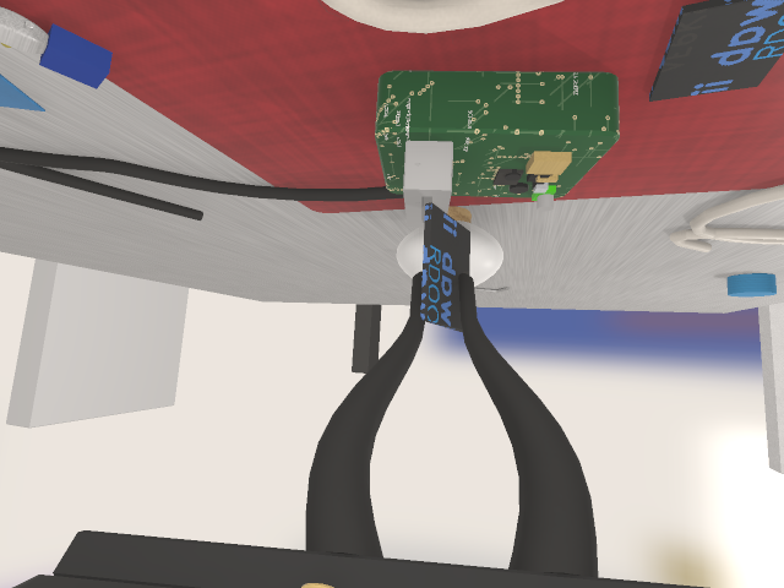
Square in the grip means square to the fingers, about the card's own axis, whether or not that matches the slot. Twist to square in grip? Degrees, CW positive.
+32°
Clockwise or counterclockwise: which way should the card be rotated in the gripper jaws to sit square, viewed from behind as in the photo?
Clockwise
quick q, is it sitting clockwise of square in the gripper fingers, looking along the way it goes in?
no
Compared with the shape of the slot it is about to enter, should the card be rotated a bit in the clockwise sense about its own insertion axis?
Yes
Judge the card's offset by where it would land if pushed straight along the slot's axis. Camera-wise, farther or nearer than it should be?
Nearer
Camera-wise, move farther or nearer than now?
Farther
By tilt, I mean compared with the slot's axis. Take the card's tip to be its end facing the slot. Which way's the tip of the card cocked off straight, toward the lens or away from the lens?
Away
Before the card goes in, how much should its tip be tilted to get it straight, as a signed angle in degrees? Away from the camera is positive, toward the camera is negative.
-5°
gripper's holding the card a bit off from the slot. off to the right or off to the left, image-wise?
to the right
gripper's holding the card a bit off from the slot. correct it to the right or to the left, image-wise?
to the left
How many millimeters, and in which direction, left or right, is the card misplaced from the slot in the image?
6.9 mm, right
